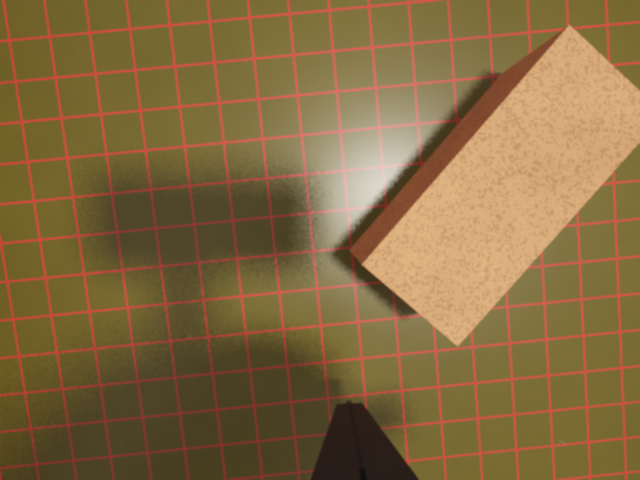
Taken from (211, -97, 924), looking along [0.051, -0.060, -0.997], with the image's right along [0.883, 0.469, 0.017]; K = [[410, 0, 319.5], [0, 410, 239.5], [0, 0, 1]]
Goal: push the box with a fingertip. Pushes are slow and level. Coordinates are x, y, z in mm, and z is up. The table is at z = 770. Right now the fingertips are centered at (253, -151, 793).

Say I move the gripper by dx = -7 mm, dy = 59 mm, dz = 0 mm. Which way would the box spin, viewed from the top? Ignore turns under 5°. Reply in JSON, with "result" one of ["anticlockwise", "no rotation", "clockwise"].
{"result": "clockwise"}

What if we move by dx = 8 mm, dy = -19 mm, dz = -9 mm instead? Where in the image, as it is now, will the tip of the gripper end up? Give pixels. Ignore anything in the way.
(341, 455)

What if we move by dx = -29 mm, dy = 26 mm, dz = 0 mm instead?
(309, 305)

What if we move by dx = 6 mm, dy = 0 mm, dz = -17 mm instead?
(358, 398)
